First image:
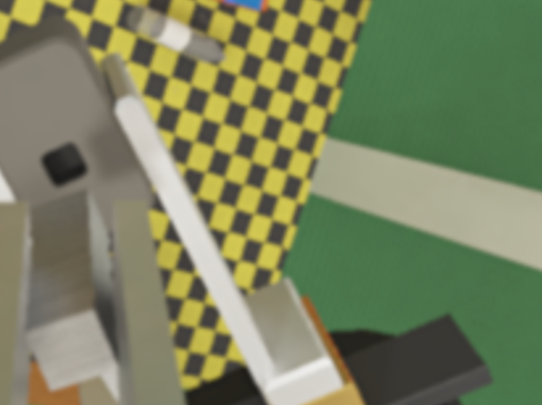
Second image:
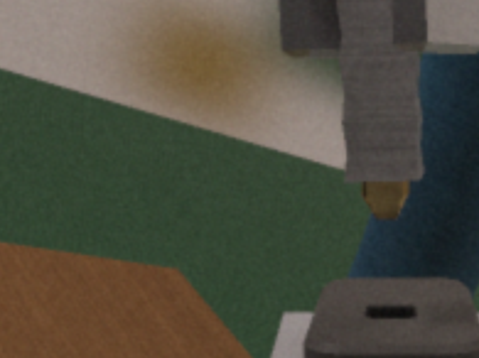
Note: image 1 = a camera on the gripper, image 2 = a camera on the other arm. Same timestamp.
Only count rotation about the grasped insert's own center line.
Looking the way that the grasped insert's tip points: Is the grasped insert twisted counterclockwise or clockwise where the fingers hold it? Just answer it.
counterclockwise
